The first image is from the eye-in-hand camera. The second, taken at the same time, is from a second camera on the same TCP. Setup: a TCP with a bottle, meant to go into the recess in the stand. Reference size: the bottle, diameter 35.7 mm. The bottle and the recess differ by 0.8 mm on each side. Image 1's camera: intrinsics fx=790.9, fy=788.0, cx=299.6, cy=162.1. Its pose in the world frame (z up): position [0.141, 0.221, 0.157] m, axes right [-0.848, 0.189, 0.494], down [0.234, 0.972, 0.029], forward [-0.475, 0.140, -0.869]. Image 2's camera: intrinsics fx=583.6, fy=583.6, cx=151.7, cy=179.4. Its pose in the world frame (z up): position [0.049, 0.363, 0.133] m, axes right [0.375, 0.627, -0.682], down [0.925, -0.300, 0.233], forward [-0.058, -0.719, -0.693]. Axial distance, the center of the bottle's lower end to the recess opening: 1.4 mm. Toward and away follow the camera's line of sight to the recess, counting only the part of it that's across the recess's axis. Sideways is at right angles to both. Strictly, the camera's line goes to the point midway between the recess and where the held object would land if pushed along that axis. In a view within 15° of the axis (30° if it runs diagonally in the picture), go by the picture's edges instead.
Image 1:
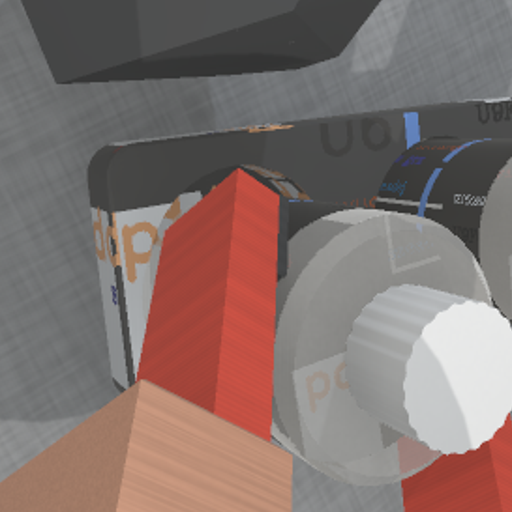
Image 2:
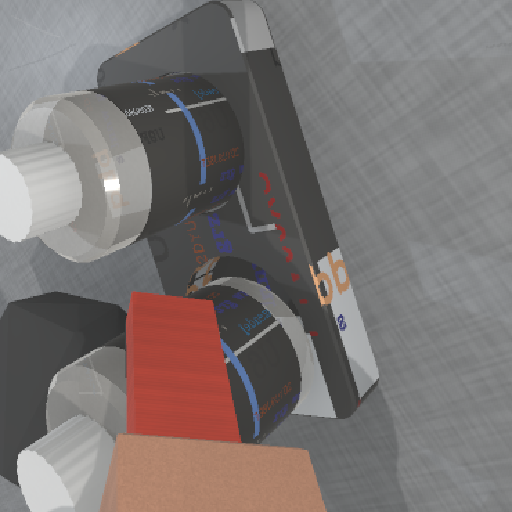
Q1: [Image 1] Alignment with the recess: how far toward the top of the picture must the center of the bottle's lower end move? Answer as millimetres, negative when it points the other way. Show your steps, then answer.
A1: Leading end at [231, 285], recess at [243, 262]
Gap along the axis ≈ 1.4 mm
Pushed straight in, it lands at [227, 284]
Its miss has a component of 25.9 px toward the bottom of the picture
Scale that way ≈ 5.34 px/mm
Offset = 25.9 / 5.34 = 4.9 mm
So: +4.9
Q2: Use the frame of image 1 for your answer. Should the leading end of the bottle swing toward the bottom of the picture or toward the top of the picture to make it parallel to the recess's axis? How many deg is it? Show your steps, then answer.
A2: Leading end at [231, 285]
50 mm back along its center line: [390, 348]
If it were straight, that would be at [390, 348]
The difference has a component of 0.0 px toward the bottom of the picture
At about 7.69 px/mm, that's 0.0 / 7.69 = 0.0 mm
Its back end leans asin(0.0 / 50) = 0° that way
So: 0°
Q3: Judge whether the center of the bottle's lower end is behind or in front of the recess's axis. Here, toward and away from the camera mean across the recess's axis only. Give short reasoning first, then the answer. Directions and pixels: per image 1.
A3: Image 1: leading end at [231, 285], recess at [243, 262]
Image 2: leading end at [253, 341], recess at [241, 325]
Let g be the gap along the axis, d the offset away from image 1's camera, and s the offset downward in image 1
s ≈ 4.8 mm
In image 1 it looks -0.9 mm out along the axis: 0.45 g + 0.89 d - 0.03 s = -0.9
In image 2 it looks -0.2 mm out along the axis: 0.7 g - 0.57 d - 0.42 s = -0.2
Solving: g = 1.3 mm, d = -1.5 mm
So: In front
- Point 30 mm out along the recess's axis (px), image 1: [326, 289]
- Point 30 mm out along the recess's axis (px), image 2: [163, 379]
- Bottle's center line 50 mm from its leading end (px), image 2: [107, 451]
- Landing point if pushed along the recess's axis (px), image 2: [256, 338]
